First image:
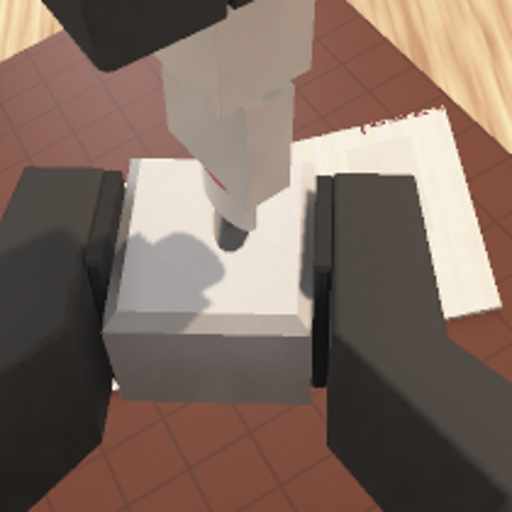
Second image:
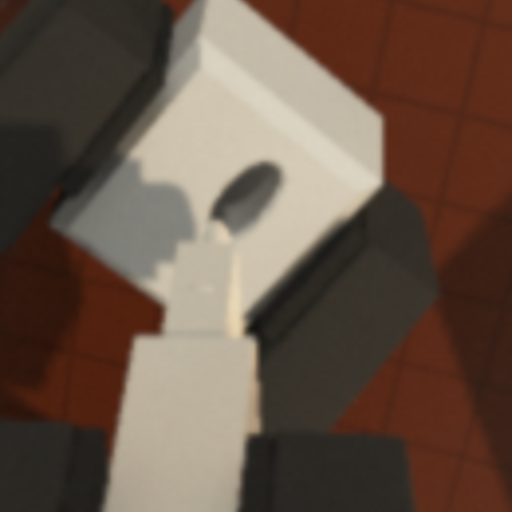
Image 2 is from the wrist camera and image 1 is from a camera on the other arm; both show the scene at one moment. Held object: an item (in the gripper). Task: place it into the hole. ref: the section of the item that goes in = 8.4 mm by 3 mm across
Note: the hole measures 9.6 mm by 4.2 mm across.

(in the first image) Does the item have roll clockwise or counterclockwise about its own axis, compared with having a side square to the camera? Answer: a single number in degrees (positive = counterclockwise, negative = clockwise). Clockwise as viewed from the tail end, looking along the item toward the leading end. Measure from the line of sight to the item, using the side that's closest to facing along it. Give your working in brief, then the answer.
Across its leading end, its midline runs from (218, 212) to (240, 198)
Square to the camera, that would run from (215, 205) to (243, 204)
So it's rolled about 36° counterclockwise
Answer: 36

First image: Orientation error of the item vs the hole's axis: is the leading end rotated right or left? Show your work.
Leading end at (229, 205)
20 mm back along its center line: (224, 58)
If it were straight, that would be at (215, 51)
The difference has a component of 8.6 px right
At about 11.92 px/mm, that's 8.6 / 11.92 = 0.7 mm
Its tail end leans asin(0.7 / 20) = 2° that way, so its leading end points left
Answer: Left

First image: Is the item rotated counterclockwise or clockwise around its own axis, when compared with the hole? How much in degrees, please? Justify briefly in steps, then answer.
Across its leading end, its midline runs from (218, 212) to (240, 198)
Matched to the hole, that would run from (215, 204) to (243, 205)
So it's rolled about 41° counterclockwise
Answer: Counterclockwise, 41°

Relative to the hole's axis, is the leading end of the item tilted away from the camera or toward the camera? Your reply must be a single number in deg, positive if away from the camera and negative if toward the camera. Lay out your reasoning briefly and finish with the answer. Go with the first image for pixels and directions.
If it were straight, the item would be seen about 41° from end-on
It's seen about 38° from end-on
Its tail end leans 41 - 38 = 3° toward the camera, so its leading end points away from the camera
Answer: 3

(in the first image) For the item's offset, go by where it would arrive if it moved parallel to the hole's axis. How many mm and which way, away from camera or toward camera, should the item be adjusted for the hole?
3.3 mm away from the camera.

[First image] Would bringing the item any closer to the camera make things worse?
Yes
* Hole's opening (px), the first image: (232, 214)
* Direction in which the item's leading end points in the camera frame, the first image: [-0.06, 0.54, 0.84]
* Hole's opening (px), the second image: (242, 203)
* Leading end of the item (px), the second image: (218, 258)
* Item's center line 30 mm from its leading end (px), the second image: (189, 469)
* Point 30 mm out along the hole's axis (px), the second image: (216, 380)
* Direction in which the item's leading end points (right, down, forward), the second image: [0.03, -0.68, 0.73]
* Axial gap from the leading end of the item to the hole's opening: 5.5 mm
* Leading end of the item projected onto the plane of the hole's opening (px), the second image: (222, 229)
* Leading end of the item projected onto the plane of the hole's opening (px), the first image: (232, 239)
